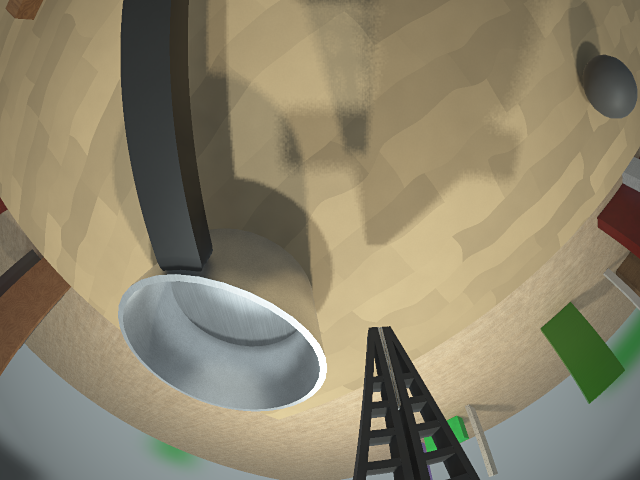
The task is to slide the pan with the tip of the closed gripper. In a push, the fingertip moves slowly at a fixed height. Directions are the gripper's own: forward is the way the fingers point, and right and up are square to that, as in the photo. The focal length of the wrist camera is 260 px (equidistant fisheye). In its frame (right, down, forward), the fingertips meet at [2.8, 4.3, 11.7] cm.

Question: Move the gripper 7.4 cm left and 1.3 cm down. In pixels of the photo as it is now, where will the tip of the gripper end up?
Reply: [231, 345]

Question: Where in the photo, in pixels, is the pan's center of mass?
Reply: [225, 310]

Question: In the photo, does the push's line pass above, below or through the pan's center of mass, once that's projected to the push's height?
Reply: Through it

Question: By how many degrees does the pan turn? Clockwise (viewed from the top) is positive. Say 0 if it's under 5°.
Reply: 0

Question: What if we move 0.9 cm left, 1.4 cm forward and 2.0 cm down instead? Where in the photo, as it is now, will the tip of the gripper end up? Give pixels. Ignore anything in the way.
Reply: [352, 337]

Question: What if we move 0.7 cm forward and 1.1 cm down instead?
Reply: [373, 334]
